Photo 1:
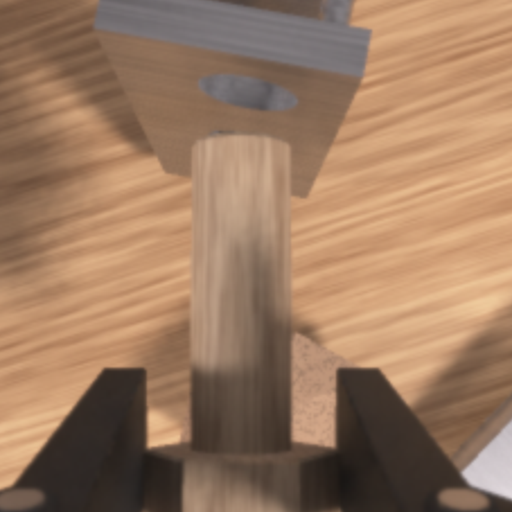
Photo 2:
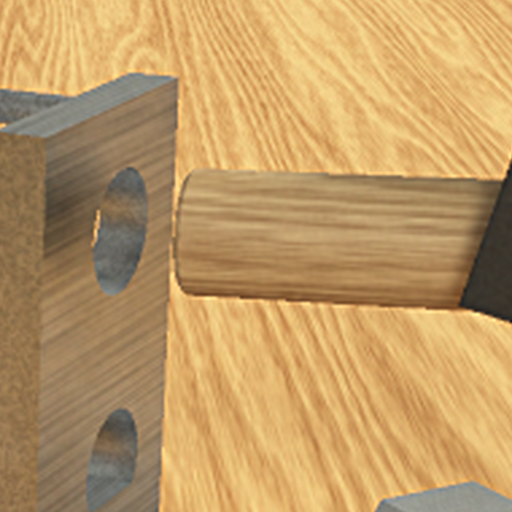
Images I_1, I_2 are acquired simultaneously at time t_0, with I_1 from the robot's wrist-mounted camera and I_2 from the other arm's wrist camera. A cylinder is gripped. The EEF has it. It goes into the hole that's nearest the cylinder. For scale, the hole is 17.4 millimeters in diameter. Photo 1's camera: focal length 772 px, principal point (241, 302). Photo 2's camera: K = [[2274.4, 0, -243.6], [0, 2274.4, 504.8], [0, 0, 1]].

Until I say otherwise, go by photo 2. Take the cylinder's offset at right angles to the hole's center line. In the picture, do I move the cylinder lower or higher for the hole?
Move it lower in the picture.
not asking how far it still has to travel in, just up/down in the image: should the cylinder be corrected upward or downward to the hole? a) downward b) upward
a
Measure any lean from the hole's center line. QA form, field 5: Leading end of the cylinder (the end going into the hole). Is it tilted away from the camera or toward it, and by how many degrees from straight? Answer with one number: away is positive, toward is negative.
-9.5°
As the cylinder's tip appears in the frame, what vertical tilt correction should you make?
Tip tilted up
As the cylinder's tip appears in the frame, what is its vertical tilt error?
Tip tilted down
